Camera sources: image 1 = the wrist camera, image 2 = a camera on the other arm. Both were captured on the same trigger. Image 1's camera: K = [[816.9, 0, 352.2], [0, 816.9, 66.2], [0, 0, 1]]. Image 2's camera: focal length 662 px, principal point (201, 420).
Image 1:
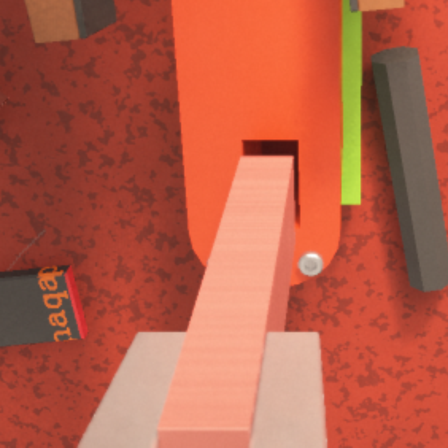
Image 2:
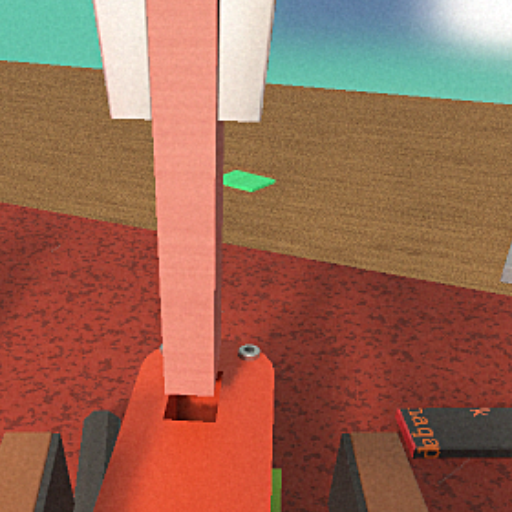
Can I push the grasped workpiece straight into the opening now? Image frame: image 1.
Yes. It's lined up and straight, so guide it straight in.
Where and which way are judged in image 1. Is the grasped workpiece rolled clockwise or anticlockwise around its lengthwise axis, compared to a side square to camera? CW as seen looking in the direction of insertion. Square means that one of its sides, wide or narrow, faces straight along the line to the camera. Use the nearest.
anticlockwise
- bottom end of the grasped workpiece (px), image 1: (268, 199)
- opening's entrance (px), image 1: (271, 185)
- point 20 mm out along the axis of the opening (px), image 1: (259, 243)
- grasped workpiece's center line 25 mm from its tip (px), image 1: (251, 281)
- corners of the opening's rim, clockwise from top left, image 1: (241, 139), (298, 139), (300, 228), (246, 228)
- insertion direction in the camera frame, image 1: [0.00, -0.33, 0.95]
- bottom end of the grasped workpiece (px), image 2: (194, 370)
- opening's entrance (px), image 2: (194, 394)
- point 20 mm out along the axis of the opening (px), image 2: (193, 302)
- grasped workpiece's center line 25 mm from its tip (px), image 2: (192, 246)
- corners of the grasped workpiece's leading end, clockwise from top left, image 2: (176, 347), (220, 349), (213, 396), (164, 394)
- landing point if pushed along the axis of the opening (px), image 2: (194, 394)
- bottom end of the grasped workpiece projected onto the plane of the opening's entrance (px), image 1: (271, 185)
